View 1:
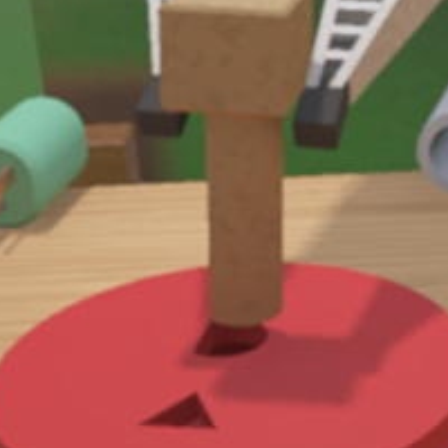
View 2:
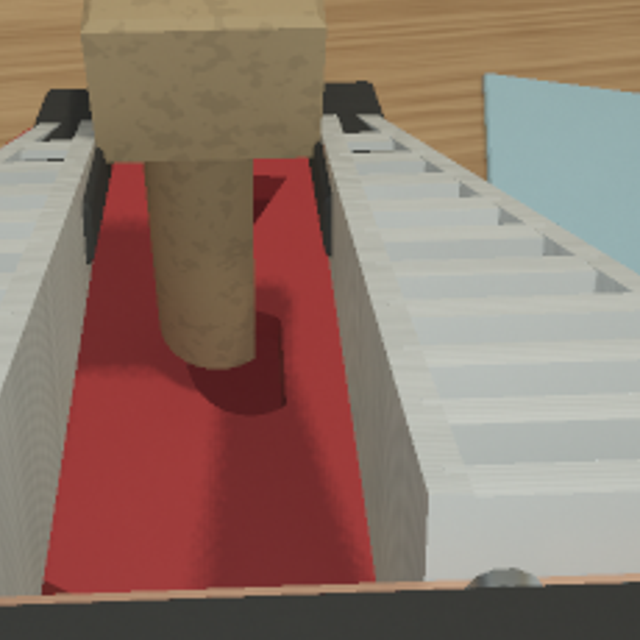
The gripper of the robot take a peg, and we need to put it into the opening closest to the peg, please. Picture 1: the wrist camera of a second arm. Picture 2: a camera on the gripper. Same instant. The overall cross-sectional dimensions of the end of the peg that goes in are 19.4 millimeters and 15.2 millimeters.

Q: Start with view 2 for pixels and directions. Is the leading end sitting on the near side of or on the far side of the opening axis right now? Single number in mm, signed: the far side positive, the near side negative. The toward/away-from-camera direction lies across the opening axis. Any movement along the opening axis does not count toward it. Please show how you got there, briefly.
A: View 2: leading end at [219, 316], opening at [248, 360]
View 1: leading end at [242, 306], opening at [225, 337]
Let g be the gap along the axis, d the offset away from view 2's camera, and s the offset to the right in view 2
s ≈ -5.6 mm
In view 2 it looks 6.3 mm out along the axis: 0.54 g + 0.84 d + 0.02 s = 6.3
In view 1 it looks 6.7 mm out along the axis: 0.89 g - 0.42 d + 0.18 s = 6.7
Solving: g = 9.4 mm, d = 1.6 mm
Answer: +1.6
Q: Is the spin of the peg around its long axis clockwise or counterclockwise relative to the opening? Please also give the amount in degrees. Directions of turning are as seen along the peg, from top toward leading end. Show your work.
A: Across its leading end, its midline runs from [172, 318] to [265, 315]
Matched to the opening, that would run from [172, 318] to [265, 315]
So it's rolled about 0°
Answer: 0°
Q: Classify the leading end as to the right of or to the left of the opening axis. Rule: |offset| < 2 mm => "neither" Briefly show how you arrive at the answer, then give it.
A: Leading end at [219, 316], opening at [248, 360]
Gap along the axis ≈ 9.4 mm
Pushed straight in, it lands at [216, 349]
Its miss has a component of 33.0 px left
Scale that way ≈ 5.94 px/mm
Offset = 33.0 / 5.94 = 5.6 mm
Answer: left
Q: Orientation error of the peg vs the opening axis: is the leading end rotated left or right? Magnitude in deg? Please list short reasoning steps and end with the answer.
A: Leading end at [219, 316]
50 mm back along its center line: [209, 98]
If it were straight, that would be at [237, 99]
The difference has a component of 28.0 px left
At about 7.5 px/mm, that's 28.0 / 7.5 = 3.7 mm
Its top leans asin(3.7 / 50) = 4° that way, so its leading end points right
Answer: right, 4°
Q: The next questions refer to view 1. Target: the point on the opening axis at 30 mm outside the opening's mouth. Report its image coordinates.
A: [214, 220]
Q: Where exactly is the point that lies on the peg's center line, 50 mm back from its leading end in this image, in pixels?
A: [239, 102]
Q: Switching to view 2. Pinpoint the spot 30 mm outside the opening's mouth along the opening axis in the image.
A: [261, 249]
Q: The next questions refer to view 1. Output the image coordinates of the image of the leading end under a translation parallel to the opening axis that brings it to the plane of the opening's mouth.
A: [245, 342]
